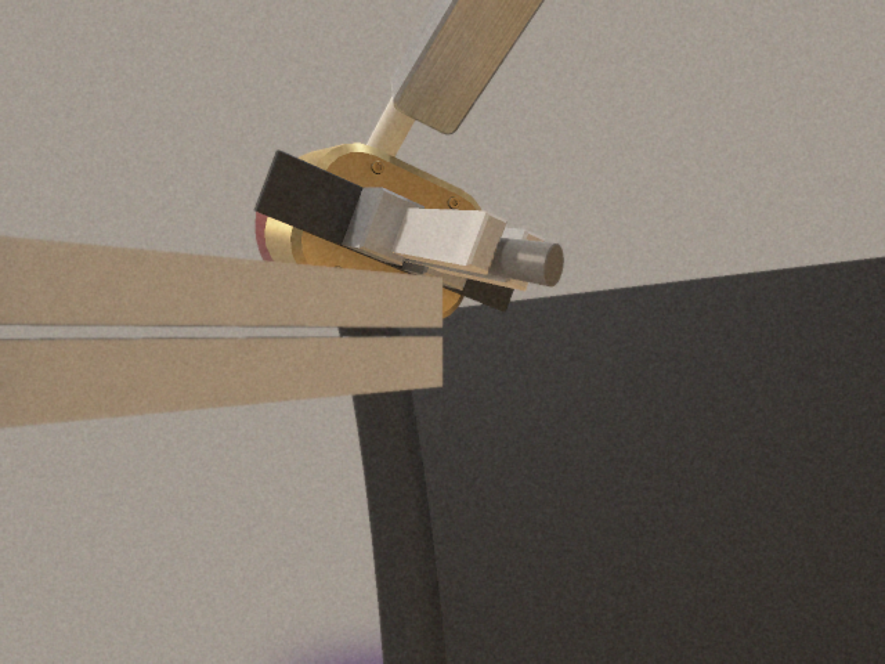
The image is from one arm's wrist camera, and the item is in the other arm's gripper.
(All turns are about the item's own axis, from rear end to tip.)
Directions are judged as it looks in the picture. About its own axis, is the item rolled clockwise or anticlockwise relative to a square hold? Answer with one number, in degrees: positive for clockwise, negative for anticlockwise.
-16
